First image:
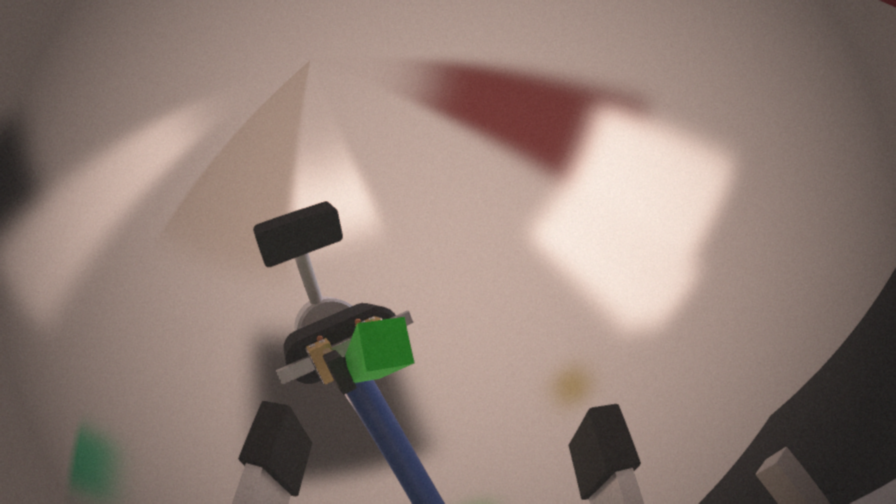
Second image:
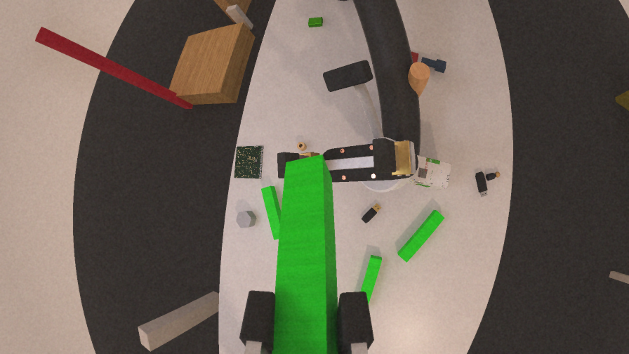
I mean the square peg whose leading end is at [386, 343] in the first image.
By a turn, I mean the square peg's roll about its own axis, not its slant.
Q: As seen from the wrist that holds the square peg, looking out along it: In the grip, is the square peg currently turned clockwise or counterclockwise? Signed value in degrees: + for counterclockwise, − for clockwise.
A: 17.2
